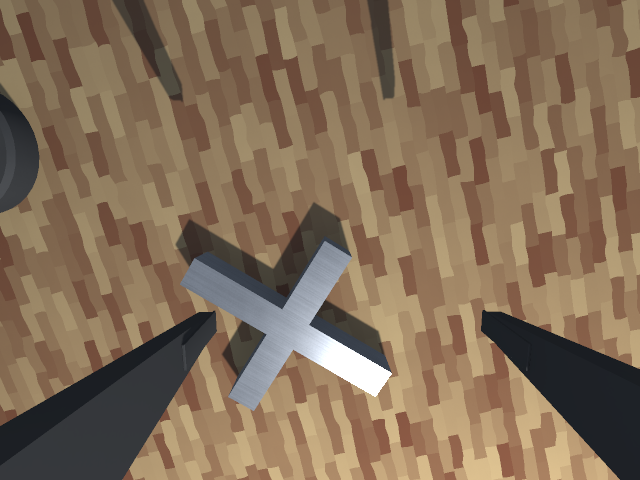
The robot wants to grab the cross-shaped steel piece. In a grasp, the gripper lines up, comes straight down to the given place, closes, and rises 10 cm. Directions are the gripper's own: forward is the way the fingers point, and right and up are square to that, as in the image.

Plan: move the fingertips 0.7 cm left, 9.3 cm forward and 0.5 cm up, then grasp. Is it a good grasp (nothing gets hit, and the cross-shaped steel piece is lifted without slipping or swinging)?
No

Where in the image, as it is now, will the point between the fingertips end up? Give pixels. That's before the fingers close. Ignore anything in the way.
(327, 261)
